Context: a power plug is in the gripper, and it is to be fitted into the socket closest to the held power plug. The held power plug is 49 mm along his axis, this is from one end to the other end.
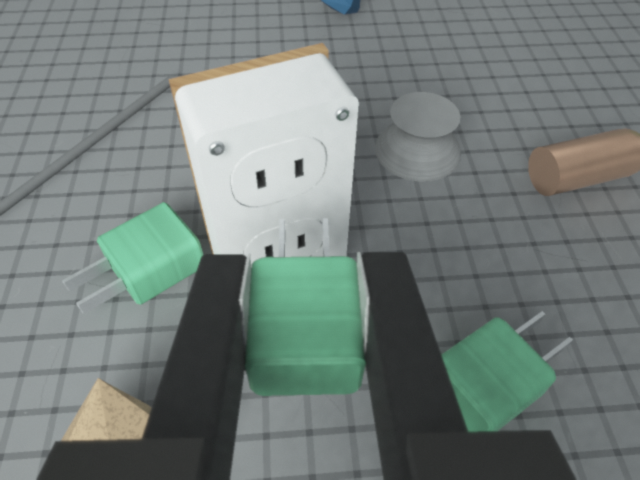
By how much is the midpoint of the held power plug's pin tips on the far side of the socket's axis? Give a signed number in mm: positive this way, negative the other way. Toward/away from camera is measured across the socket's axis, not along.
3
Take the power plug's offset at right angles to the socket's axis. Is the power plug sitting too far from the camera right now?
Yes
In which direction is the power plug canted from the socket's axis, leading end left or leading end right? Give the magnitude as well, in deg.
20° right
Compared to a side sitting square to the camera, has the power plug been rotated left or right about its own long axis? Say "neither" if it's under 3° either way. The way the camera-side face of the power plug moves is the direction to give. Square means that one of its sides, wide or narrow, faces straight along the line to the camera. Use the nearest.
neither
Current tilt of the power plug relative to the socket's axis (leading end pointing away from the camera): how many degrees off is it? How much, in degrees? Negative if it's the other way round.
7
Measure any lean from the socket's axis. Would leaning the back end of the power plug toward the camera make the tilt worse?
Yes
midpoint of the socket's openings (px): (280, 173)
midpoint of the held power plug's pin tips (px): (303, 224)
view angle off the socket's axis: 48°
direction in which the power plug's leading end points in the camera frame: [-0.03, -0.78, 0.62]
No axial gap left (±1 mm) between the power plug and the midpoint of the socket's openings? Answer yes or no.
no
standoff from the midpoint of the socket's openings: 19 mm
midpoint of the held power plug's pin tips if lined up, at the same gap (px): (303, 217)
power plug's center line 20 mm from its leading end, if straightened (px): (330, 276)
